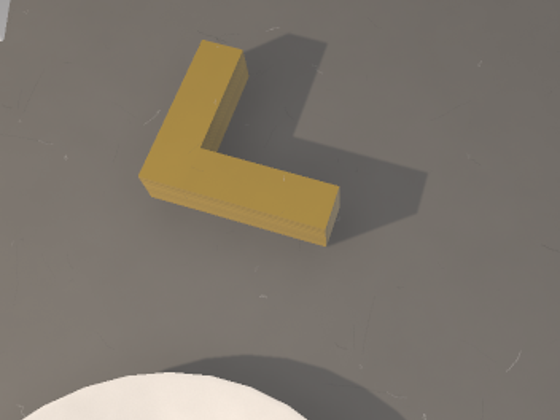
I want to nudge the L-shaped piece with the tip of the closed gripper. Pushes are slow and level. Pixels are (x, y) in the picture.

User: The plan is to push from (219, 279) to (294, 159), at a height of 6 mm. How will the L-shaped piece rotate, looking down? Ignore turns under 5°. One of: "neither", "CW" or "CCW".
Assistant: CCW
